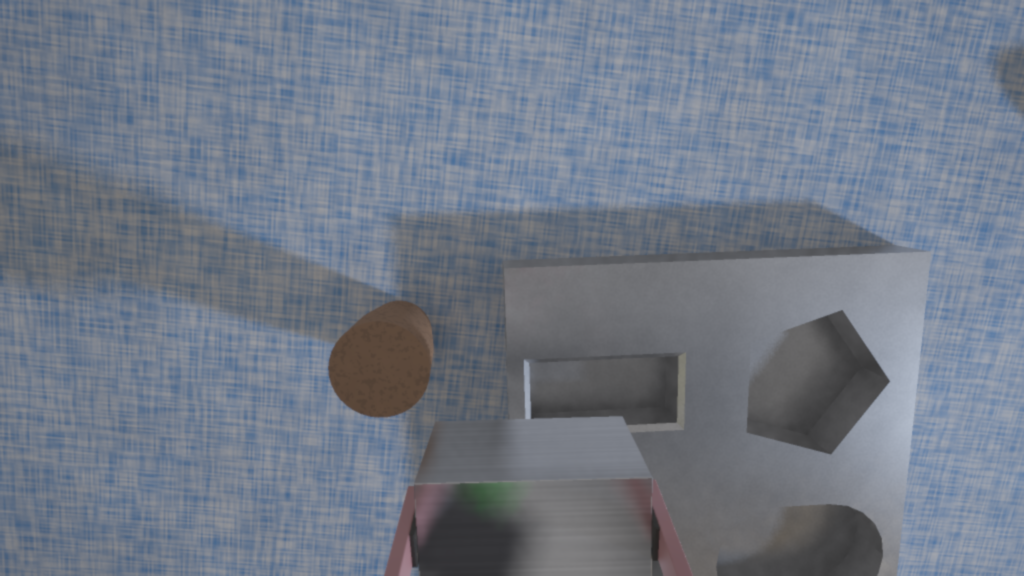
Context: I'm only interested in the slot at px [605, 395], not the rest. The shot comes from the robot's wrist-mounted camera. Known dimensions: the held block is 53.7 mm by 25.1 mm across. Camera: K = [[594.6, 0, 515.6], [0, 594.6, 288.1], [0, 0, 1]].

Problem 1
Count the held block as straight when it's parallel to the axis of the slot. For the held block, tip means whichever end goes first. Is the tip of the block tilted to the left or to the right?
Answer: The tip is tilted to the right.
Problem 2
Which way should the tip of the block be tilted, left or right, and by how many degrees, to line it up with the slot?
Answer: Left, 2 degrees
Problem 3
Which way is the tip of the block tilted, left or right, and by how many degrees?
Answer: Right, 2 degrees
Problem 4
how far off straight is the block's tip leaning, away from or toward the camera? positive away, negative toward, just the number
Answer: +3°
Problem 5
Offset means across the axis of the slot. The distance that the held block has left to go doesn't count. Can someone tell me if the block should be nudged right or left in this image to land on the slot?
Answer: It should be nudged right.
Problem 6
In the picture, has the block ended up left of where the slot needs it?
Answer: Yes
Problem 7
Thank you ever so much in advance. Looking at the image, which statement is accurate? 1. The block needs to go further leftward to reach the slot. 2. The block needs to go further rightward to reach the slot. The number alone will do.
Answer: 2
